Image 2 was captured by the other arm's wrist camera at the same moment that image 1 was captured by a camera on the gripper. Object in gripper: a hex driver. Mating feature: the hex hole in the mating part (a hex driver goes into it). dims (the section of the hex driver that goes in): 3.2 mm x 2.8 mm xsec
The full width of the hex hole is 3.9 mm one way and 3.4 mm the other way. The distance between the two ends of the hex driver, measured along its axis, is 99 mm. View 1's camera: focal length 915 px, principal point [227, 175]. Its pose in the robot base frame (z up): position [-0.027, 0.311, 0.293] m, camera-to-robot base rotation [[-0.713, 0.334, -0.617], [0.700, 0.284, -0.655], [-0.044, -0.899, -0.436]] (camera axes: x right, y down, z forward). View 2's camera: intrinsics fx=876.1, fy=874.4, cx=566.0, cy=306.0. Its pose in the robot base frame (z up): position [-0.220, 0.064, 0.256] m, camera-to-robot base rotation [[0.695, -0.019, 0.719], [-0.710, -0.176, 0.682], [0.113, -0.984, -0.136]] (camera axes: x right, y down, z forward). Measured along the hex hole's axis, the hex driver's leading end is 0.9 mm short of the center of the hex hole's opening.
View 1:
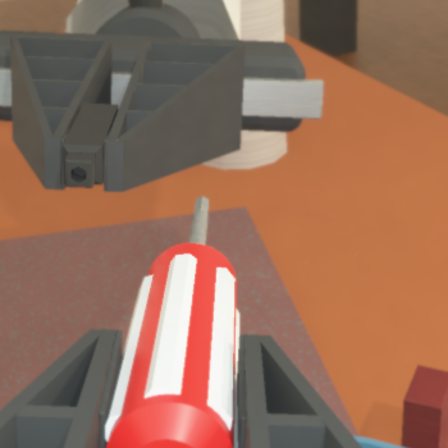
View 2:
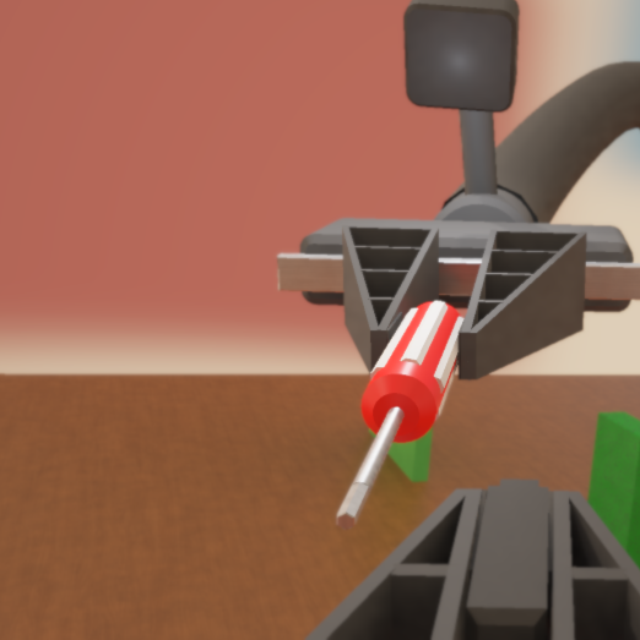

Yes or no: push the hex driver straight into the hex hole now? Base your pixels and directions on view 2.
No. Swing the hex driver's back end 4° further from the camera, pivoting on its tip. Turn it 2° clockwise, as seen from its back end. Move the hex driver 0.0248 m to the right and 0.0124 m nearer to the camera. Then push it straight in.
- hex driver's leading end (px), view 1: [202, 202]
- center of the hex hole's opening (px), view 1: [78, 174]
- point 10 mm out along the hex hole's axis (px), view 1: [71, 191]
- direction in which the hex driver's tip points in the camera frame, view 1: [0.01, -0.29, 0.96]
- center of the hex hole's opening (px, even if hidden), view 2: [519, 497]
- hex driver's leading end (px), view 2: [345, 521]
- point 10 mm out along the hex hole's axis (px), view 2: [522, 471]
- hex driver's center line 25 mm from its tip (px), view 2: [378, 450]
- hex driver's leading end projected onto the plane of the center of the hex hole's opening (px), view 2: [344, 524]
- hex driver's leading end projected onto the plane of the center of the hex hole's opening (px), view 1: [202, 201]
